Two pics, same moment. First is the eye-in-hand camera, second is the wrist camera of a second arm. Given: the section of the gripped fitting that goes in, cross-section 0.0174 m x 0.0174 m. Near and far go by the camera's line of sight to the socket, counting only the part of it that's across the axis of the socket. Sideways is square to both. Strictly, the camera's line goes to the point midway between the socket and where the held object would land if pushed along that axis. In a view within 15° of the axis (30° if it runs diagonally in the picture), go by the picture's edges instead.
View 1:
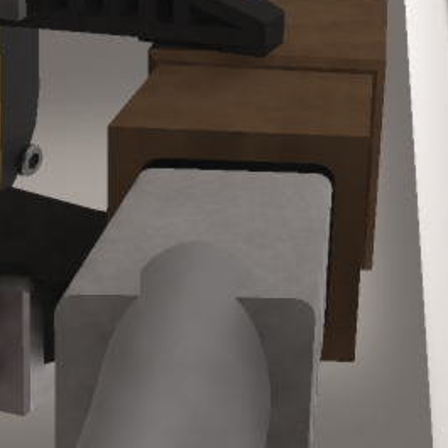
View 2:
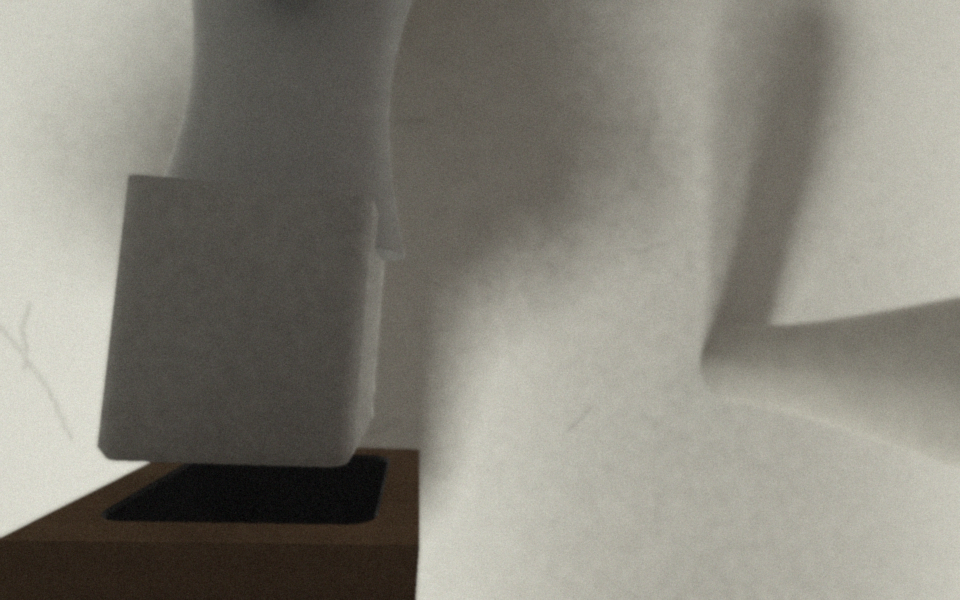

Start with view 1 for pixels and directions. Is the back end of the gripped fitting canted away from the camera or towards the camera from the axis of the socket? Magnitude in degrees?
Towards, 0.1 degrees
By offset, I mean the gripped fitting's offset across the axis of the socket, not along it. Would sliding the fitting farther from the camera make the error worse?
No
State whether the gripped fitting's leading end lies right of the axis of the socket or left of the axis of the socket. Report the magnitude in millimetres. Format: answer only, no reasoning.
0.0 mm
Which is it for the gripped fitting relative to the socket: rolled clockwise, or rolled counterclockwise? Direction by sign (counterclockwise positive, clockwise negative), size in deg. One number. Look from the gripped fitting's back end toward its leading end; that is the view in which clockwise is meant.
0.0
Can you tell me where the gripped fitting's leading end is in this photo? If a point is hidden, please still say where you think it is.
(234, 253)
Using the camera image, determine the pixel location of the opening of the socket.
(236, 248)
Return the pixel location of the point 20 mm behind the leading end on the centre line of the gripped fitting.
(183, 410)
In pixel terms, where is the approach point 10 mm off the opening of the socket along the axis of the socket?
(214, 312)
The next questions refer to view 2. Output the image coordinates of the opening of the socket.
(276, 480)
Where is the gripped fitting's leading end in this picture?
(262, 438)
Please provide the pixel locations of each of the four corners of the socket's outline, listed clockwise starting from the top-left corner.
(94, 519), (210, 450), (388, 456), (372, 523)
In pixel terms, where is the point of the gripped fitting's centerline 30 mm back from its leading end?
(292, 103)
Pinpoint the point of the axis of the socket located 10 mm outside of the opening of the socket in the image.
(286, 363)
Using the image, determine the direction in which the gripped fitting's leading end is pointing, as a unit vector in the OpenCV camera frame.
[-0.06, 1.00, -0.07]
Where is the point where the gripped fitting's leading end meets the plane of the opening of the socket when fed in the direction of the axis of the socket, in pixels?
(258, 478)
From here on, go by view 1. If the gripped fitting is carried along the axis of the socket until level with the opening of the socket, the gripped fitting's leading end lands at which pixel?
(240, 234)
